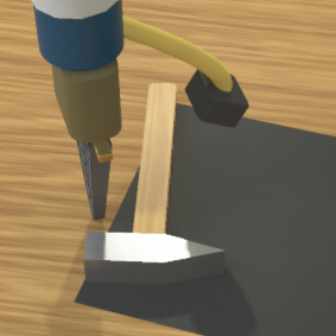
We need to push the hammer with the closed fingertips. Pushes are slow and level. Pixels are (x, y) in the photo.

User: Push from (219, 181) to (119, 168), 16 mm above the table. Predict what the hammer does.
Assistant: It slides, and turns counterclockwise by about 30° (seen from above).
